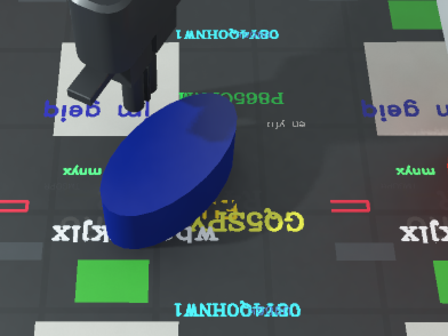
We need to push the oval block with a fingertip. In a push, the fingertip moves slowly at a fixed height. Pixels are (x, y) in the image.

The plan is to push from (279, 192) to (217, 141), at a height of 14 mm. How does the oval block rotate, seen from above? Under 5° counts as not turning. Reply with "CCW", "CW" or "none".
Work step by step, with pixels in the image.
In the image, it goes mostly left.
The center of mass is at (170, 170).
The push's line passes above the center of mass.
Pushing left, above the center of mass, turns it counterclockwise.
Answer: CCW
